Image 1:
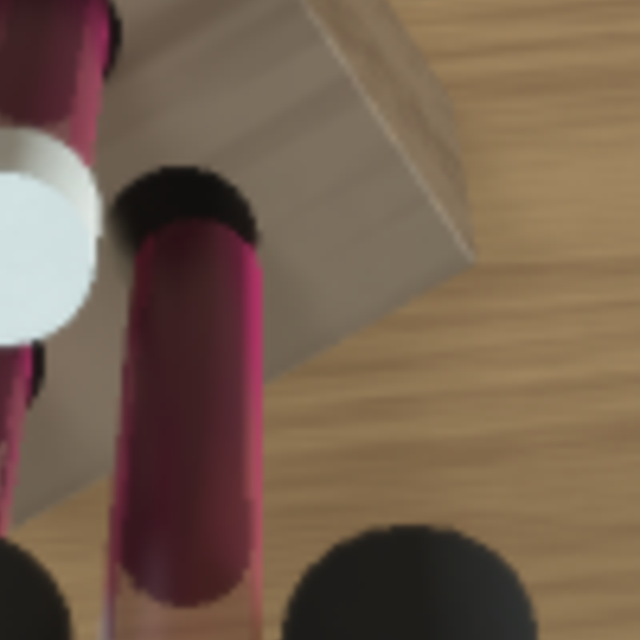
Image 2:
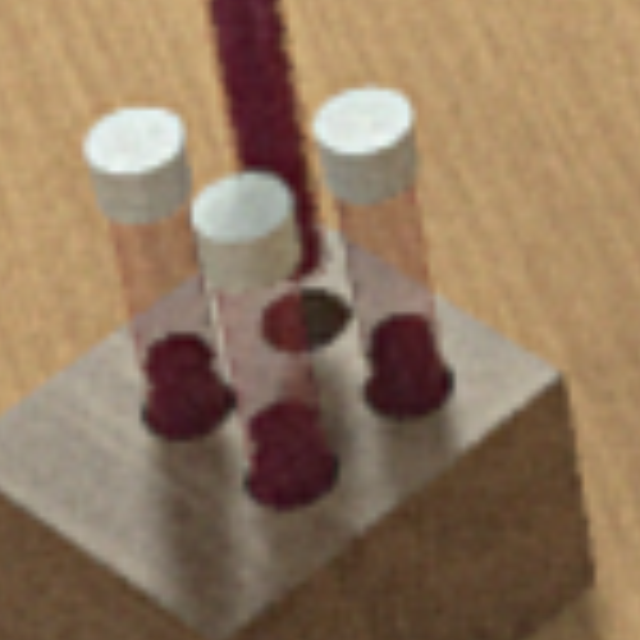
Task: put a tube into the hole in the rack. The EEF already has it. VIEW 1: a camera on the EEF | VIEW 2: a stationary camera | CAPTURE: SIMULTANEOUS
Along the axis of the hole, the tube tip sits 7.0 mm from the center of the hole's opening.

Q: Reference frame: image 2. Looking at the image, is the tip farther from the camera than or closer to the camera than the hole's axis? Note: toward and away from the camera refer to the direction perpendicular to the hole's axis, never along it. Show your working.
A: Image 2: tip at [292, 268], hole at [305, 320]
Image 1: tip at [196, 274], hole at [180, 238]
Let g be the gap along the axis, d the offset away from image 2's camera, and s the offset to the right in image 2
s ≈ -0.3 mm
In image 2 it looks 5.9 mm out along the axis: 0.73 g + 0.68 d = 5.9
In image 1 it looks 1.1 mm across the axis (right is positive): 1.0 d + 0.01 s = 1.1
Solving: g = 7.1 mm, d = 1.1 mm
=> farther

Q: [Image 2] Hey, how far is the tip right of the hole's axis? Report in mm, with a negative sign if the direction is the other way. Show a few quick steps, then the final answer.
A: Tip at [292, 268], hole at [305, 320]
Gap along the axis ≈ 7.0 mm
Pushed straight in, it lands at [300, 314]
Its miss has a component of 3.2 px left
Scale that way ≈ 9.38 px/mm
Offset = 3.2 / 9.38 = 0.3 mm
=> -0.3
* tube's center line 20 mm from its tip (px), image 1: [191, 404]
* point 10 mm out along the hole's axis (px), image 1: [177, 297]
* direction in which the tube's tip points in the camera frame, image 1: [0.00, -0.29, 0.96]
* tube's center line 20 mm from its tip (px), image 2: [266, 131]
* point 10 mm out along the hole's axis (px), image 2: [292, 253]
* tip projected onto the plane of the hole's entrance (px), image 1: [198, 234]
